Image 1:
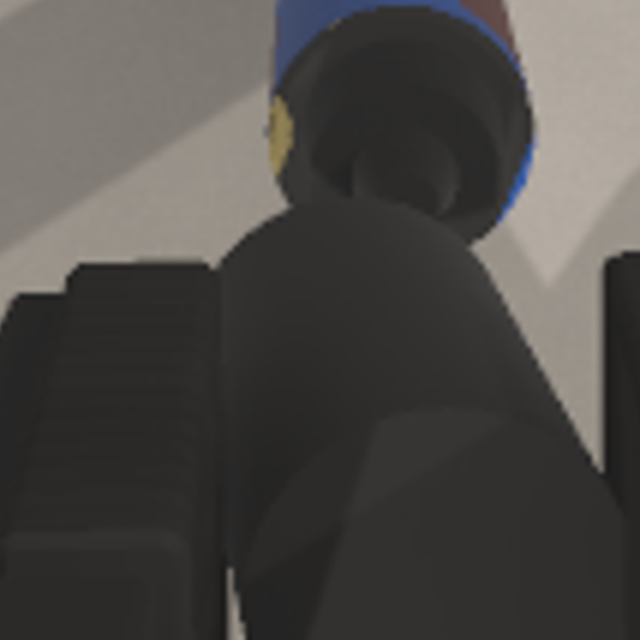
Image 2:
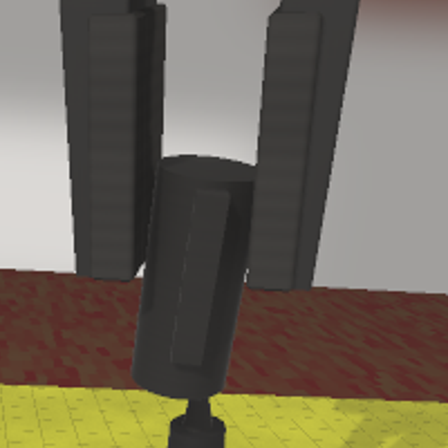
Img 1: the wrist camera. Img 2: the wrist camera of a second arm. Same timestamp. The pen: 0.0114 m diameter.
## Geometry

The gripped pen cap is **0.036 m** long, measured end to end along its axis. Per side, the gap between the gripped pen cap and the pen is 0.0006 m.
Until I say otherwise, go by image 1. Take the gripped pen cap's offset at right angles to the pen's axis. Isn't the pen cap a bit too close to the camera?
No

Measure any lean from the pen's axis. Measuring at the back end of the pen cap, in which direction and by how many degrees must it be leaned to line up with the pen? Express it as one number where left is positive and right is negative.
+6°
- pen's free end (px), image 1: [407, 206]
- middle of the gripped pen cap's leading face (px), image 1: [347, 352]
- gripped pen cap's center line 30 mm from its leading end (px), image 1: [423, 553]
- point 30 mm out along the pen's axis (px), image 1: [422, 378]
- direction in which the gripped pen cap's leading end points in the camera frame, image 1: [-0.12, -0.23, 0.97]
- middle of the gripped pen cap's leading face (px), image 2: [177, 379]
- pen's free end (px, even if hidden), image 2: [199, 395]
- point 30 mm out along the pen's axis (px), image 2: [209, 228]
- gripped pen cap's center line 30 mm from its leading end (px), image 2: [205, 204]
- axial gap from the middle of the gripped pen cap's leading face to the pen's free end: 6 mm
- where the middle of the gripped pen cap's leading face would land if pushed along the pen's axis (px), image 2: [176, 407]
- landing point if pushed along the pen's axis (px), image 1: [346, 321]

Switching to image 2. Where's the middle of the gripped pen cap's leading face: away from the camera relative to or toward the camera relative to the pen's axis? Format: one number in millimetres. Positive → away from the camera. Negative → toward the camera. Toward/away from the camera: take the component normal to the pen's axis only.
-6

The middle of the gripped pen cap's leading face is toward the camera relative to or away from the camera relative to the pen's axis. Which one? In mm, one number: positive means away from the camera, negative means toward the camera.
-6

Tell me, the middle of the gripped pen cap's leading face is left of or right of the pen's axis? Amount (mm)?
left, 4 mm

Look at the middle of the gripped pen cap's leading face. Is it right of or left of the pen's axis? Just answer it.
left
